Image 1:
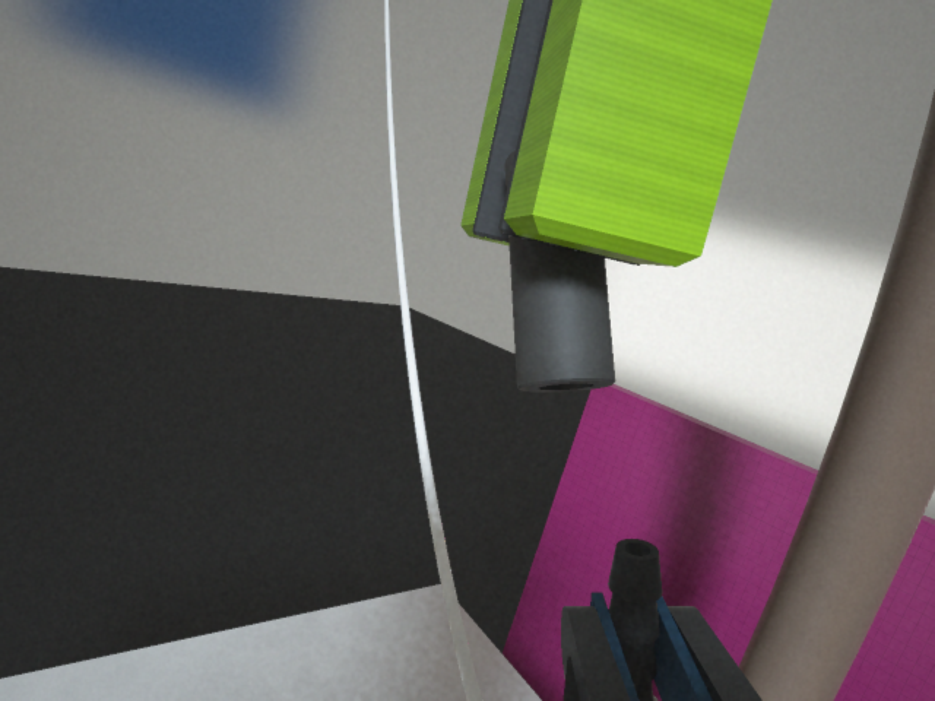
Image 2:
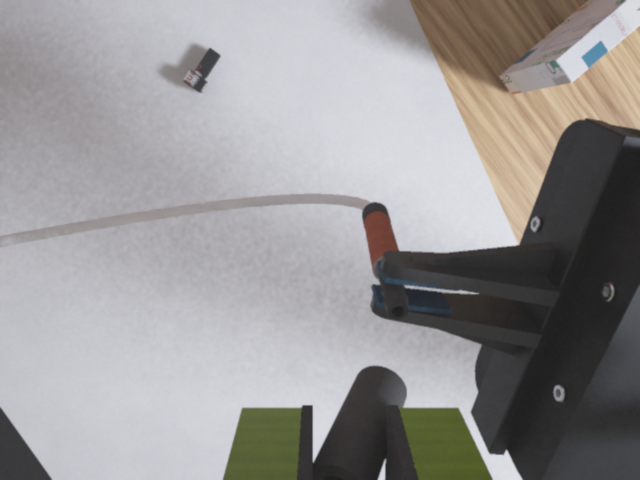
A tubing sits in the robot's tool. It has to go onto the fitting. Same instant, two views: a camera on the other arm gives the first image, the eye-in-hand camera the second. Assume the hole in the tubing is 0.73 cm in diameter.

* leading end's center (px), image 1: [565, 387]
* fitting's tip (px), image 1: [637, 549]
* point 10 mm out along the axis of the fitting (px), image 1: [641, 476]
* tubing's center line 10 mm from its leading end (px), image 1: [560, 313]
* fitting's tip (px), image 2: [398, 311]
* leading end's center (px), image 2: [381, 387]
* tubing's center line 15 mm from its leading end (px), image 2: [363, 429]
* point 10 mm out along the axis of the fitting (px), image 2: [403, 333]
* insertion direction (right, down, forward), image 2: [0.00, -0.43, 0.90]
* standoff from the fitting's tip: 20.5 mm
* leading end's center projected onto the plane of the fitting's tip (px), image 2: [373, 336]
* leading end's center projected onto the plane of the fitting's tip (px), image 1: [561, 530]

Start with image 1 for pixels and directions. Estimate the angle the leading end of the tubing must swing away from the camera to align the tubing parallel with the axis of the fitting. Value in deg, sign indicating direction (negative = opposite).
19.9

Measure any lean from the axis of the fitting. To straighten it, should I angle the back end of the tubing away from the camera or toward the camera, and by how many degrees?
Toward the camera, 19.9 degrees

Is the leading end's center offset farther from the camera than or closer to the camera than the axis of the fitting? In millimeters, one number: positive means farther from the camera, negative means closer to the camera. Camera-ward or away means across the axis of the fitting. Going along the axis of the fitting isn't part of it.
2.5

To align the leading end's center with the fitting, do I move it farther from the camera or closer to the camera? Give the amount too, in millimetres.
2.5 mm closer

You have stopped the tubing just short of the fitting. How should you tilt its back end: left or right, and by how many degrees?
Right, 7.1°
